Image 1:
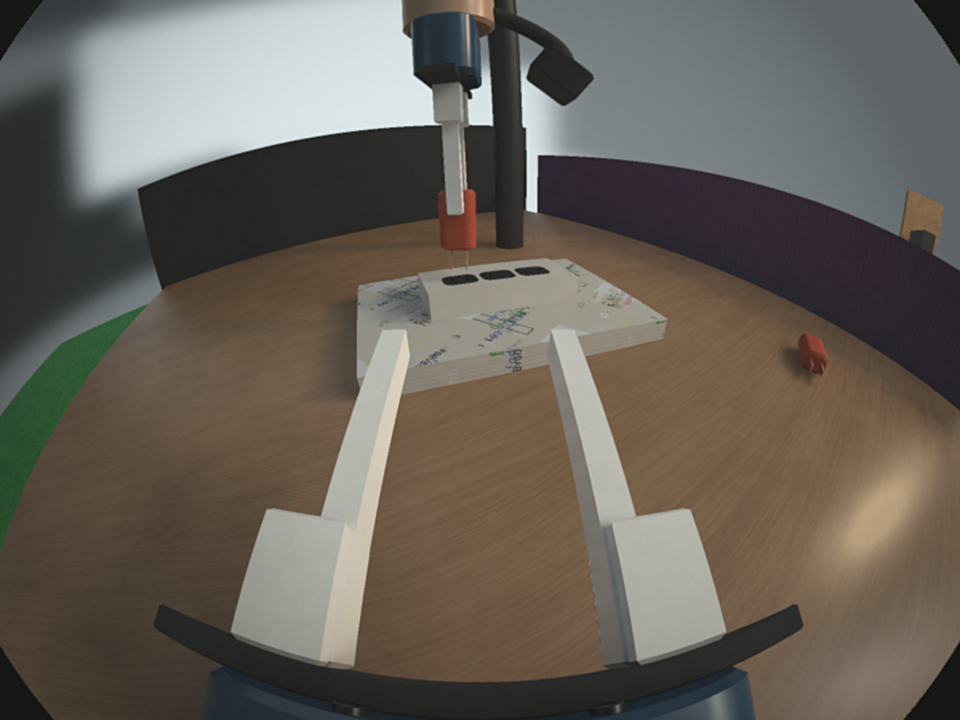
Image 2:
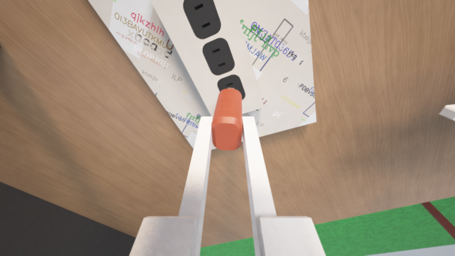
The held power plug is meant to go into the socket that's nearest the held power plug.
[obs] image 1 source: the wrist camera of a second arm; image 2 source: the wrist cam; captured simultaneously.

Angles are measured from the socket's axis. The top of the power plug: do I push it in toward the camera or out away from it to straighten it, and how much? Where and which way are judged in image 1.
In toward the camera, 2 degrees
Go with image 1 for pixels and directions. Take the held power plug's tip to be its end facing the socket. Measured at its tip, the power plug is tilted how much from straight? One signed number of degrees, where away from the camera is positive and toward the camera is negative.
-2°
